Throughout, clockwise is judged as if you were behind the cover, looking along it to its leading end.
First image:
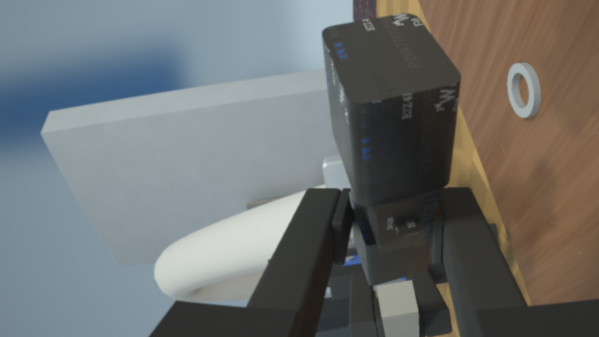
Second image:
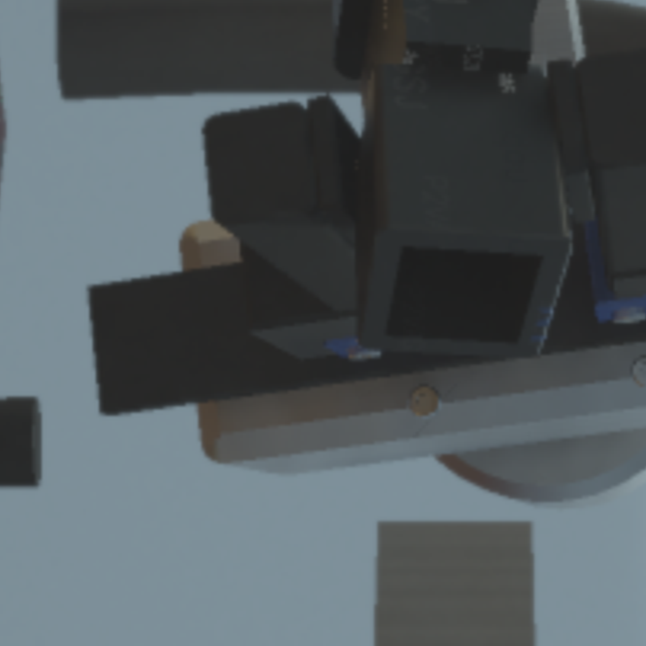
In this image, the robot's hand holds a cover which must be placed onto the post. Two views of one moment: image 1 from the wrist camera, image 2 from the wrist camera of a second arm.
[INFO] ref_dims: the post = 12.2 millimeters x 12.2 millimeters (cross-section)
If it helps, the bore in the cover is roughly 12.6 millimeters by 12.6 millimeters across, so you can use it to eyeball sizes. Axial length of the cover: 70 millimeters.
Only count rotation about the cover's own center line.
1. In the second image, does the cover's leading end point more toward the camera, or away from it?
Toward
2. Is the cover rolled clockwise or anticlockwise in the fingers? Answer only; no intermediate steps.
Anticlockwise
